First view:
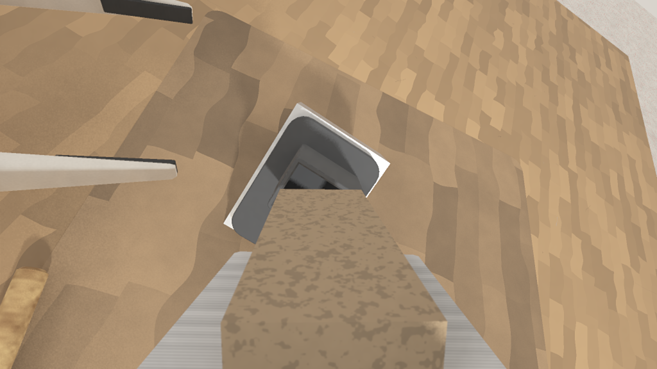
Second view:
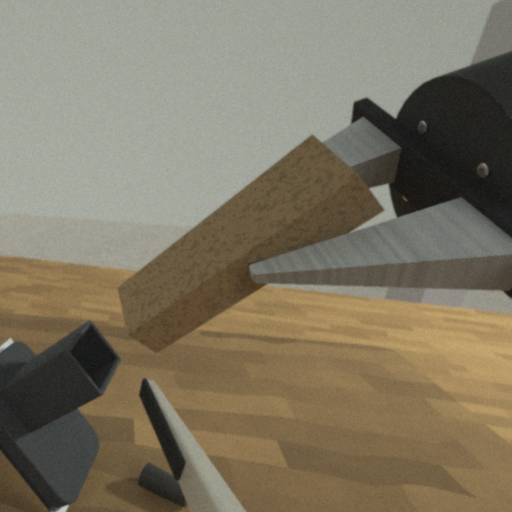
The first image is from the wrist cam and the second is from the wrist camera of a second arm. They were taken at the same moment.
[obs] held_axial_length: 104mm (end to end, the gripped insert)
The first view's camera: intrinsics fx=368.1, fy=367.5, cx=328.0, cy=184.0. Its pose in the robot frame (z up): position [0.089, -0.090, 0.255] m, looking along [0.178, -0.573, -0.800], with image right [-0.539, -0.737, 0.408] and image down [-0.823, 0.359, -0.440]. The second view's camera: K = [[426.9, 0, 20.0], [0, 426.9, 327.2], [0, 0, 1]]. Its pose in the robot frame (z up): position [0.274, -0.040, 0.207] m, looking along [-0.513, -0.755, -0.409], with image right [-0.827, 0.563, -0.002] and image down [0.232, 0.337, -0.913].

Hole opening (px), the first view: (317, 204)
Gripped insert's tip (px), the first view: (320, 213)
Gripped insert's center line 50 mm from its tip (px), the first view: (324, 256)
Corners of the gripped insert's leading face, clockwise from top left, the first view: (280, 189), (361, 189), (359, 237), (280, 237)
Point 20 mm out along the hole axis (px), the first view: (317, 216)
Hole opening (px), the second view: (96, 354)
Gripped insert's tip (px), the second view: (136, 319)
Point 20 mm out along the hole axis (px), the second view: (124, 337)
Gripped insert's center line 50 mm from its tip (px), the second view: (221, 258)
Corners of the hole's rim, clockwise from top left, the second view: (92, 324), (117, 357), (100, 389), (70, 351)
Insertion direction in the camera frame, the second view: [-0.66, 0.49, 0.56]
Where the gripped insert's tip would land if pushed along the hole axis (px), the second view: (89, 348)
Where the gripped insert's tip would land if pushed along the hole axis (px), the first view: (320, 194)

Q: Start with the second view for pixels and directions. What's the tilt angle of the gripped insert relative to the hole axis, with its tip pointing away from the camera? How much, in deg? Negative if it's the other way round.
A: 1

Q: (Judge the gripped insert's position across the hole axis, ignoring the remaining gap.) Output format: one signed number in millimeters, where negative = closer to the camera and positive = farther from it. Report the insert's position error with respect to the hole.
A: -3

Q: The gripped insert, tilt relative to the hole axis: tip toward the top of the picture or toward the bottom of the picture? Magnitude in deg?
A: Down, 3°

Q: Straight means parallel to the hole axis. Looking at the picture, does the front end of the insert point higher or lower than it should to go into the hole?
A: lower

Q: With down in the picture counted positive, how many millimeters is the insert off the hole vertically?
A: -5 mm

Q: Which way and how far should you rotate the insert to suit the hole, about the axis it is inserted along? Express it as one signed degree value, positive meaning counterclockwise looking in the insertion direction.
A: -32°

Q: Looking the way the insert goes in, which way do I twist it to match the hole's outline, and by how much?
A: Clockwise, 32°
